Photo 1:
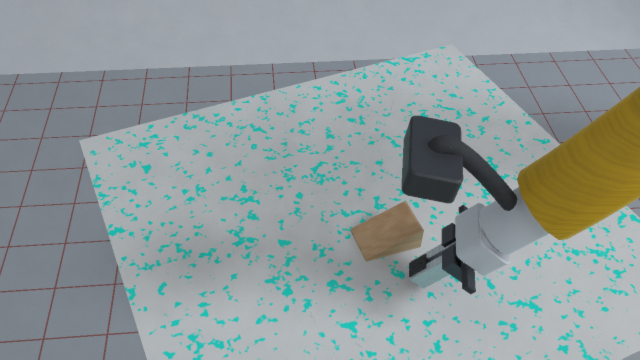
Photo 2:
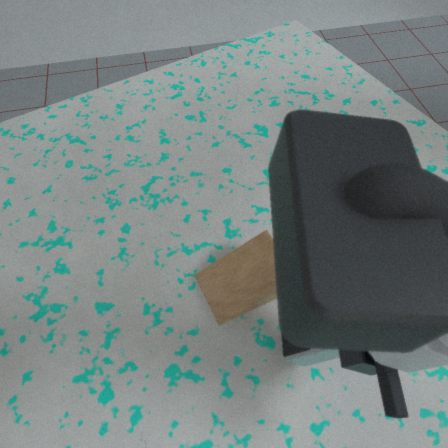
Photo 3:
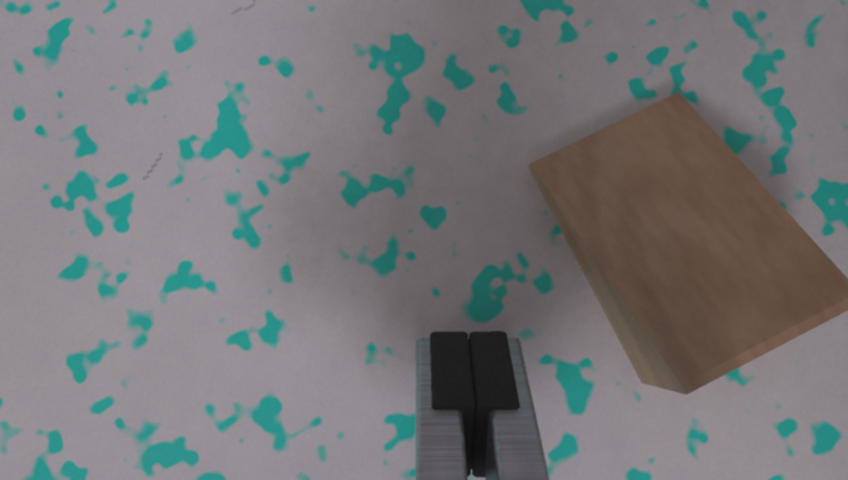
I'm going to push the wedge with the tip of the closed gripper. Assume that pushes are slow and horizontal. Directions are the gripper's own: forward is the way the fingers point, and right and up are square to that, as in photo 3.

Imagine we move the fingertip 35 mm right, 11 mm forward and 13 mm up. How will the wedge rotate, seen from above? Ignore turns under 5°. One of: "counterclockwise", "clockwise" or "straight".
straight

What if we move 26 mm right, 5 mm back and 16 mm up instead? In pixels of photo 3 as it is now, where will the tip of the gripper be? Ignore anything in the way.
(610, 323)

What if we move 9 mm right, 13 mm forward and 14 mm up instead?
(506, 277)
